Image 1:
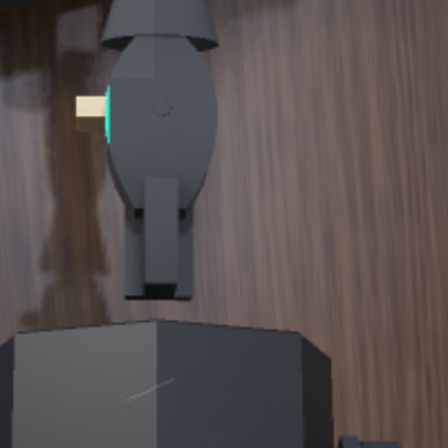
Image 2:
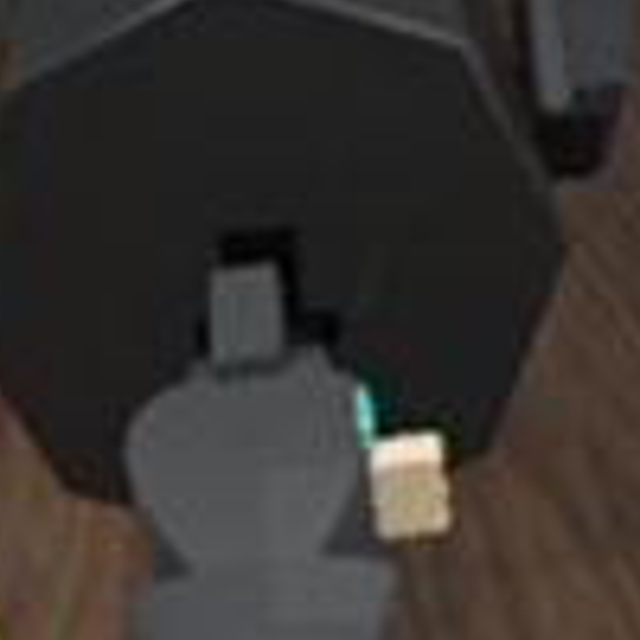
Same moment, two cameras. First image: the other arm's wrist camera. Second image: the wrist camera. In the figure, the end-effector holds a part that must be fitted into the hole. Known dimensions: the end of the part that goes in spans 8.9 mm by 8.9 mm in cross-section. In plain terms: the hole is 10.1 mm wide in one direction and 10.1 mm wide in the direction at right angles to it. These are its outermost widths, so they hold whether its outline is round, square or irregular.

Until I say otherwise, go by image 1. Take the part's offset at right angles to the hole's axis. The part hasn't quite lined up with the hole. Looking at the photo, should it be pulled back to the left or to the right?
It should be pulled back to the left.
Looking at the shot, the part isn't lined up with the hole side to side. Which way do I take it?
Left
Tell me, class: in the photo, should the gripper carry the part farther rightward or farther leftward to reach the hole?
It should carry it farther leftward.
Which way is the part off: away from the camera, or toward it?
toward
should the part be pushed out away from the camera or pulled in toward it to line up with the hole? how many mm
pushed out away from the camera, 1.6 mm
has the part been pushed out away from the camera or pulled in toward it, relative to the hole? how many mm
pulled in toward the camera, 1.6 mm
